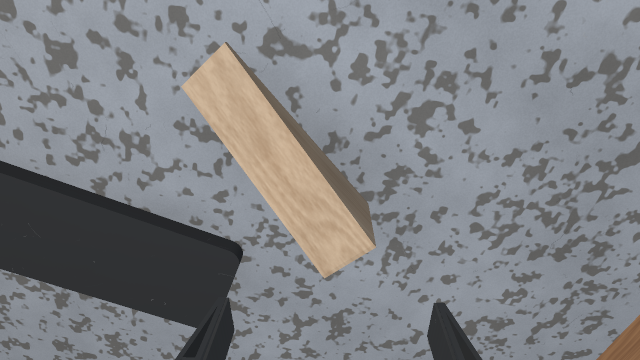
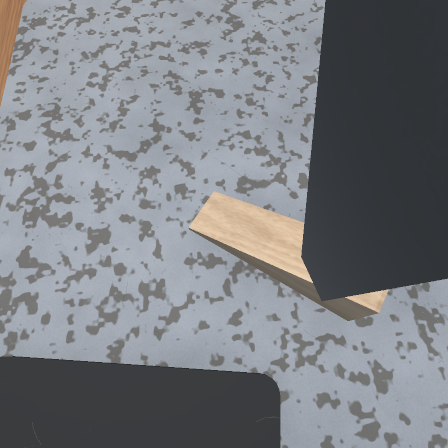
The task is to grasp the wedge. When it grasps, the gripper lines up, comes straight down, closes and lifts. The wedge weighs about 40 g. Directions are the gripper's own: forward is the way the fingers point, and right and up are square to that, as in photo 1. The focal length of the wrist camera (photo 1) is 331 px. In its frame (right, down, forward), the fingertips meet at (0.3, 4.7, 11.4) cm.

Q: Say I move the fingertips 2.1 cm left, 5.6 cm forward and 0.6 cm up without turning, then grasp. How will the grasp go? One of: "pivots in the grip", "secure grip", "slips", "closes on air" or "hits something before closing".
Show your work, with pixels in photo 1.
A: Open fingertips: (219, 212) and (358, 215)
Their height above the table: 2.1 cm
Way in: a finger hits the wedge at (363, 250).
Answer: hits something before closing

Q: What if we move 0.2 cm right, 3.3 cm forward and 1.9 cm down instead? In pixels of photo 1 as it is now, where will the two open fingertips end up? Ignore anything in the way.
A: (259, 285) and (408, 288)

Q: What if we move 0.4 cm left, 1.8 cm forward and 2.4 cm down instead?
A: (240, 319) and (400, 323)

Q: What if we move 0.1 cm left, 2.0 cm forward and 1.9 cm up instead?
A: (238, 235) and (421, 238)
